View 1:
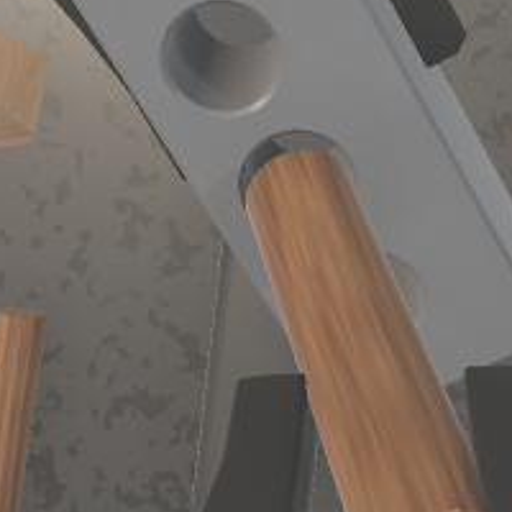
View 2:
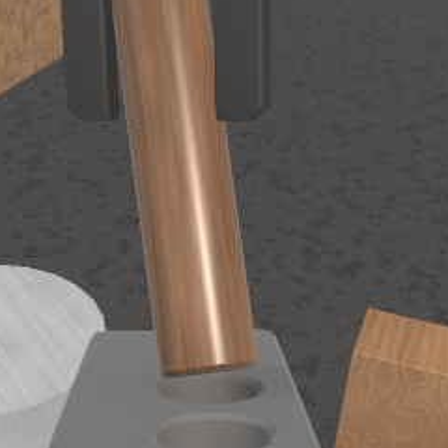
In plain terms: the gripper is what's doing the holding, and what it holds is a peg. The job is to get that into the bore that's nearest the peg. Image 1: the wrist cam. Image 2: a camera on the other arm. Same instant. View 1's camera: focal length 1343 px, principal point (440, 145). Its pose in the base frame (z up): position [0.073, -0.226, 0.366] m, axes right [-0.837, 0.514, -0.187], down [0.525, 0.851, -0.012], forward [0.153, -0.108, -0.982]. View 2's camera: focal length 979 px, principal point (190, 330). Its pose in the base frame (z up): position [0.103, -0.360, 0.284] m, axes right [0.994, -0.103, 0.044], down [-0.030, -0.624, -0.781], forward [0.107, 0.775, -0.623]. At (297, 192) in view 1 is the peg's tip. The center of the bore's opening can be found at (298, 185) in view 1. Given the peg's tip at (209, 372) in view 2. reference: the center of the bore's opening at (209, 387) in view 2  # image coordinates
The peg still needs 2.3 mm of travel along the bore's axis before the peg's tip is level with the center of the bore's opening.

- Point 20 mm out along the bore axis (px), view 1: (291, 246)
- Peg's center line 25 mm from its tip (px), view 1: (341, 305)
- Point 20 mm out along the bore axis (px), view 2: (209, 255)
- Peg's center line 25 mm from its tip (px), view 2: (187, 209)
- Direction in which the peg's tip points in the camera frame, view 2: [0.13, 0.99, -0.08]
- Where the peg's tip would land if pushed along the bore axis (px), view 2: (209, 386)
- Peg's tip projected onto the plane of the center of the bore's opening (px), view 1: (298, 185)

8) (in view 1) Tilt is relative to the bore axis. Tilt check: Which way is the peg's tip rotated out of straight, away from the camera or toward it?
The tip is rotated 10.3° toward the camera.

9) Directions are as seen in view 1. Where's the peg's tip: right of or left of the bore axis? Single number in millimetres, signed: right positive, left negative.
0

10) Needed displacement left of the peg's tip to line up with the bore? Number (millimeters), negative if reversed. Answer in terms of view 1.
0

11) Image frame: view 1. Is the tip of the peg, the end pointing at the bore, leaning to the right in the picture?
No
